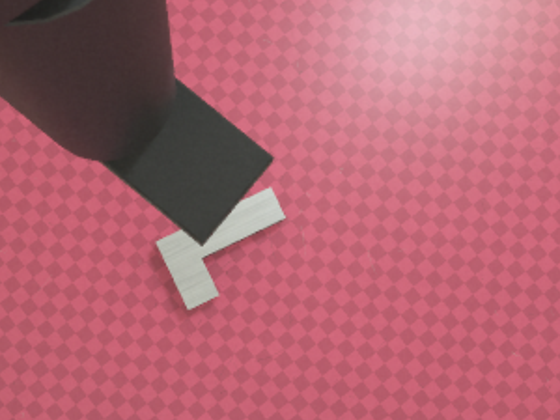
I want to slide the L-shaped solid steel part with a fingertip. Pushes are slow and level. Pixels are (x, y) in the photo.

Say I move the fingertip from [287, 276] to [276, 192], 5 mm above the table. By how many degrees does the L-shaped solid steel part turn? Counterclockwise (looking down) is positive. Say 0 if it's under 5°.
21
